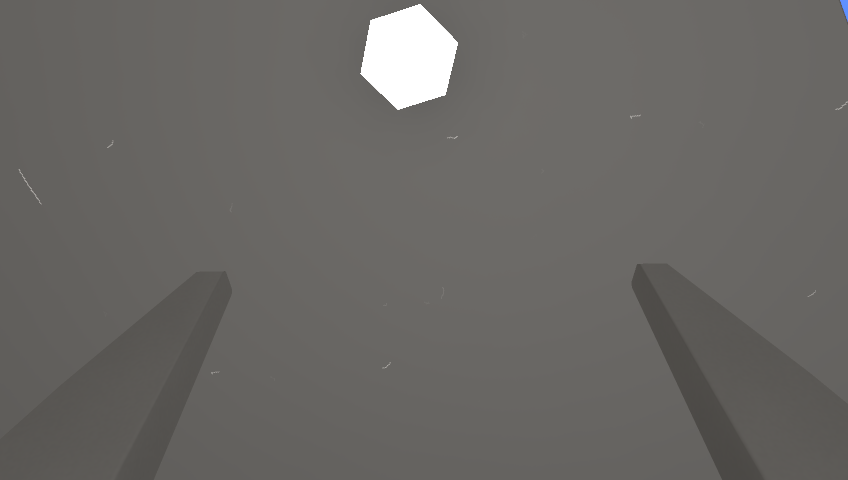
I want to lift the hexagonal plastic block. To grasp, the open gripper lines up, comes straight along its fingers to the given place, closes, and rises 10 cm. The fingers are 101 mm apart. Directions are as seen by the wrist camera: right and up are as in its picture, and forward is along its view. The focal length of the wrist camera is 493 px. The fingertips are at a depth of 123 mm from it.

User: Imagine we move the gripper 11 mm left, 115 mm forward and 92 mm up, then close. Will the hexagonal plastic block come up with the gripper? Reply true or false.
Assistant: true

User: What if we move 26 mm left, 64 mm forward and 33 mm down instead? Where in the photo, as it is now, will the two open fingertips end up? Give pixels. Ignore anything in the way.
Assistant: (228, 354) and (493, 350)

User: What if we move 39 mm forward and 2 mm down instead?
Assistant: (275, 276) and (583, 270)

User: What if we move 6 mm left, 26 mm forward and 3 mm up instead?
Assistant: (243, 262) and (577, 256)

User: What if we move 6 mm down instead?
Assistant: (229, 303) and (634, 296)
